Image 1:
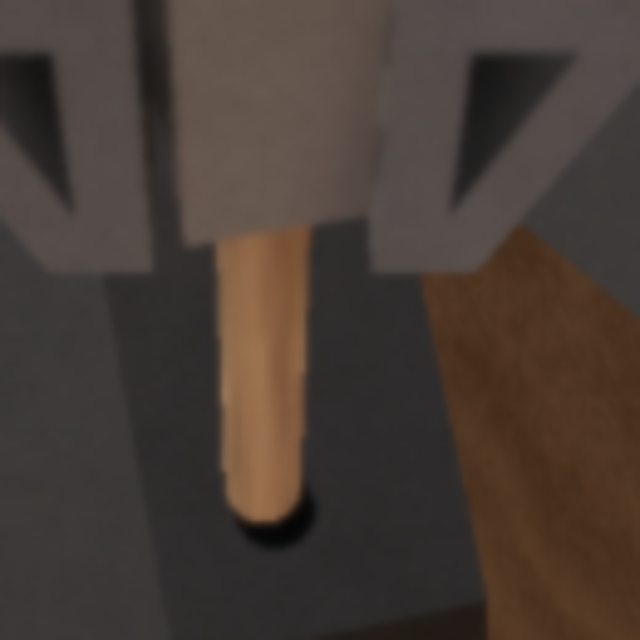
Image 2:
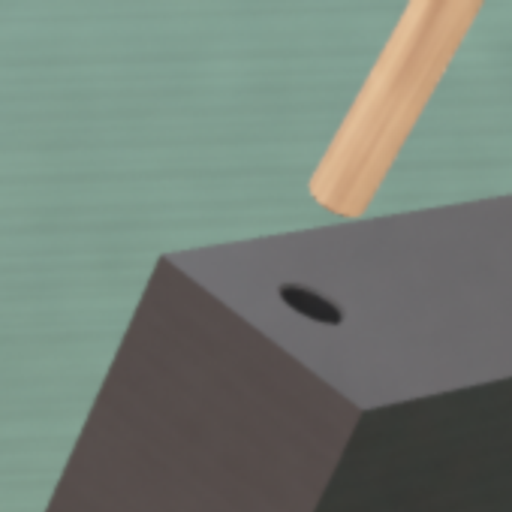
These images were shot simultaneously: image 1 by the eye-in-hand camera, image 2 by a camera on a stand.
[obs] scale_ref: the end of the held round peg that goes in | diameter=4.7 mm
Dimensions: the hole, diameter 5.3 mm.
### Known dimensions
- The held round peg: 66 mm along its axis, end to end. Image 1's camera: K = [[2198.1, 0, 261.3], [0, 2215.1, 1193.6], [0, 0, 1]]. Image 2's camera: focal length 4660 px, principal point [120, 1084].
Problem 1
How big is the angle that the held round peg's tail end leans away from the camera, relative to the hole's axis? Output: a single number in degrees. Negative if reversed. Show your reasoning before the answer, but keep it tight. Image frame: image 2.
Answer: Tip at [335, 200]
10 mm back along its center line: [395, 93]
If it were straight, that would be at [388, 86]
The difference has a component of 2.9 px nearer to the camera
At about 4.65 px/mm, that's 2.9 / 4.65 = 0.6 mm
Its tail end leans asin(0.6 / 10) = 3° that way, so its tip points further from the camera
Answer: -3

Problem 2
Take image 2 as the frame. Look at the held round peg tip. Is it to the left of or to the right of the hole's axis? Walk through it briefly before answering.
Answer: Tip at [335, 200], hole at [312, 303]
Gap along the axis ≈ 9.3 mm
Pushed straight in, it lands at [287, 302]
Its miss has a component of 23.5 px to the left
Scale that way ≈ 12.86 px/mm
Offset = 23.5 / 12.86 = 1.8 mm
Answer: Left

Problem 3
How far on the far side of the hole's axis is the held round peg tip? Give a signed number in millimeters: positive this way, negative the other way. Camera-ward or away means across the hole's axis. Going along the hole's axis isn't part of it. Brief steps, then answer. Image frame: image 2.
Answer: Image 2: tip at [335, 200], hole at [312, 303]
Image 1: tip at [262, 488], hole at [276, 509]
Let g be the gap along the axis, d the offset away from image 2's camera, and s the offset to the right in image 2
s ≈ -1.8 mm
In image 2 it looks 7.8 mm out along the axis: 0.92 g + 0.39 d = 7.8
In image 1 it looks 1.5 mm out along the axis: 0.42 g + 0.8 d + 0.42 s = 1.5
Solving: g = 9.4 mm, d = -2.1 mm
Answer: -2.1

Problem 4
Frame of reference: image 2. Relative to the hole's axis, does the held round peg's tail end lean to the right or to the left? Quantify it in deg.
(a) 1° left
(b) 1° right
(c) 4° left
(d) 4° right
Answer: d

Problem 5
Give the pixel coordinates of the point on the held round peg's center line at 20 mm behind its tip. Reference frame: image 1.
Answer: [262, 327]

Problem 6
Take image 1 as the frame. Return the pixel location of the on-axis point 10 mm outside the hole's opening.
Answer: [263, 441]

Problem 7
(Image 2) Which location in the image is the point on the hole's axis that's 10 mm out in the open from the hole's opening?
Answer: [364, 193]

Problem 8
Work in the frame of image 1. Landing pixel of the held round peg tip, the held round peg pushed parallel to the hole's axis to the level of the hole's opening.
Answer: [275, 548]
